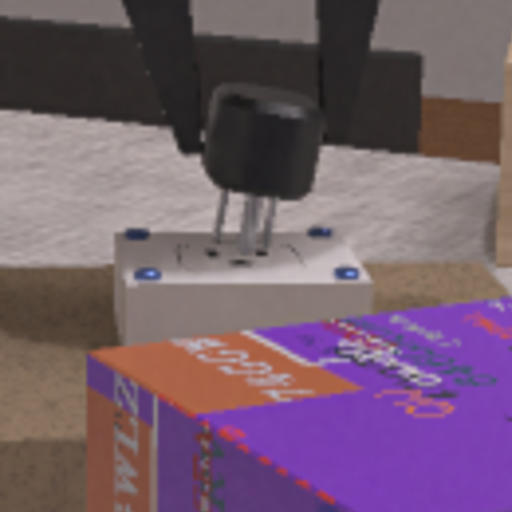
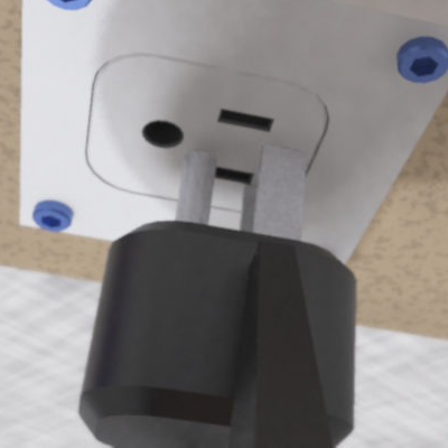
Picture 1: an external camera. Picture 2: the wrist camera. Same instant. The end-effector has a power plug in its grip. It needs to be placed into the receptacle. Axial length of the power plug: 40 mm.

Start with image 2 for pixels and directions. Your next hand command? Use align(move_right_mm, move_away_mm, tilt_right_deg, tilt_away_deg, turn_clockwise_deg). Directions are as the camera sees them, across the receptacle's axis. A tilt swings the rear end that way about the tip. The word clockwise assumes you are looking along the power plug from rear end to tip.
align(-5.9, -2.3, 1, -10, 0)
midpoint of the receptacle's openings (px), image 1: [238, 258]
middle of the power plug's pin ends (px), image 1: [242, 247]
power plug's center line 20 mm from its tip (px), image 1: [256, 171]
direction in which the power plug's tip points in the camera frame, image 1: [-0.18, 0.96, 0.21]
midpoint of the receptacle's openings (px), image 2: [202, 142]
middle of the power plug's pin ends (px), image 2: [239, 163]
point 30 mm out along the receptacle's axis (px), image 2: [178, 325]
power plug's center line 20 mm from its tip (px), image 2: [226, 290]
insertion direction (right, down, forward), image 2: [0.06, -0.75, 0.66]
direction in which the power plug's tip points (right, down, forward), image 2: [0.09, -0.85, 0.52]
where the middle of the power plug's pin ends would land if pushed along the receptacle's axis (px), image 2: [240, 156]
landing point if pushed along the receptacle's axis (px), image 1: [242, 252]

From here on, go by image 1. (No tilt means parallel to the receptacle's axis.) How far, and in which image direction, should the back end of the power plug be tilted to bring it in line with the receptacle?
9.5° to the left

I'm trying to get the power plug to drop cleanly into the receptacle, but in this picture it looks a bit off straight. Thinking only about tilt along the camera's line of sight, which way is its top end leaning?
Away from the camera

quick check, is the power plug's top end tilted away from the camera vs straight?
yes
